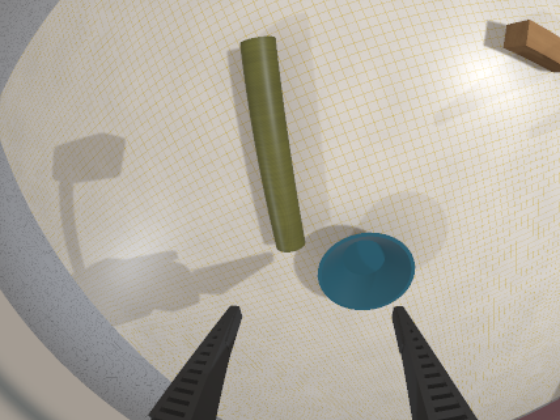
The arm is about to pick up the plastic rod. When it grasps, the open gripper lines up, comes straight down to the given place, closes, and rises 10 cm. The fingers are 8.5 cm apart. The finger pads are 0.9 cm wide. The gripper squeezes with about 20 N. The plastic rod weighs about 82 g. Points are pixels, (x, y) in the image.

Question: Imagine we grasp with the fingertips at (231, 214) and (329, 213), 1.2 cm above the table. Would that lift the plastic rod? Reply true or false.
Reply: true
